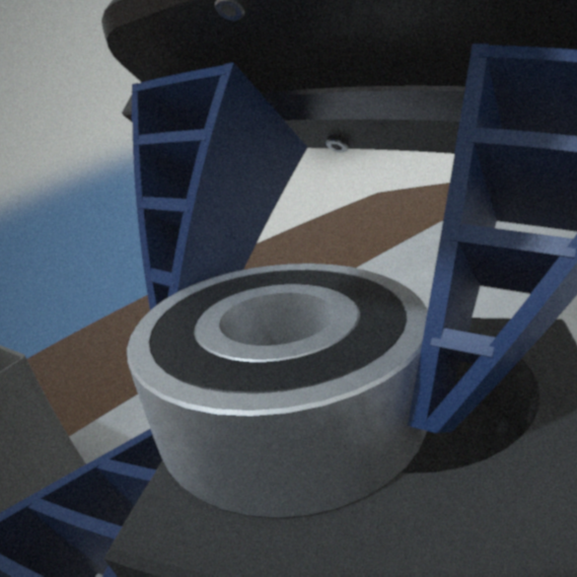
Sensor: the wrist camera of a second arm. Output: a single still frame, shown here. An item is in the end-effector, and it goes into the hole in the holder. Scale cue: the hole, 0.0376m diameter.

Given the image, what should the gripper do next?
Move the item 17.5 mm right and 5.6 mm to the far side. Then push it straight in.
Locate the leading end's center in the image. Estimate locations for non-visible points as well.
(290,410)
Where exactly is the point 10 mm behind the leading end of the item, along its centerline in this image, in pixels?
(280,346)
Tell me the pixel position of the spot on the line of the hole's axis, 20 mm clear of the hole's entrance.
(413,251)
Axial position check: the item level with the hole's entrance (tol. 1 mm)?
Yes
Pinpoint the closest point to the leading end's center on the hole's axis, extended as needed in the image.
(412,379)
